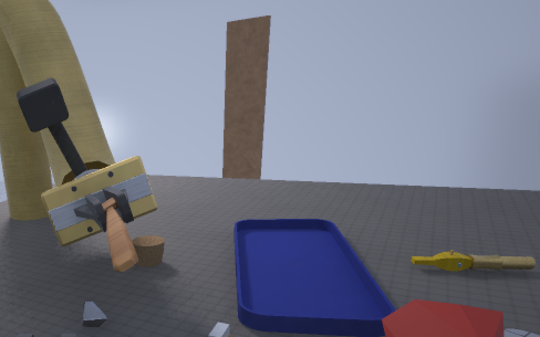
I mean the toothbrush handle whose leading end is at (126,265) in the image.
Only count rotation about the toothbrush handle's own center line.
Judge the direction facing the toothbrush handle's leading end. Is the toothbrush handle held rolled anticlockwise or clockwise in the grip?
anticlockwise

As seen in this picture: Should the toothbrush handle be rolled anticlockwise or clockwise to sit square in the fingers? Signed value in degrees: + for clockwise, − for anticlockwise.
12

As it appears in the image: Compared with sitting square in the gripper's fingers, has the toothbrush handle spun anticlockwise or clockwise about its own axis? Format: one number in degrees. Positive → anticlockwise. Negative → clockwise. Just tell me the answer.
12
